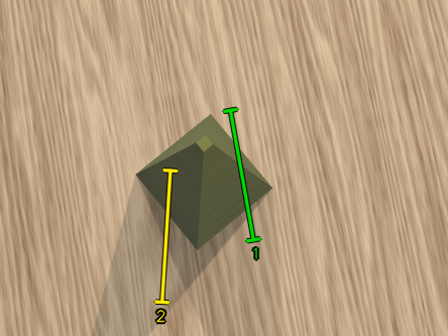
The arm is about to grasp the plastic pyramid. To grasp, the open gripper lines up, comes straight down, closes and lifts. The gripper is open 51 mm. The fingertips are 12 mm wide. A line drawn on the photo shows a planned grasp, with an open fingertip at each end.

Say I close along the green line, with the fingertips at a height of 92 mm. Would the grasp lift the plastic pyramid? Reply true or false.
false
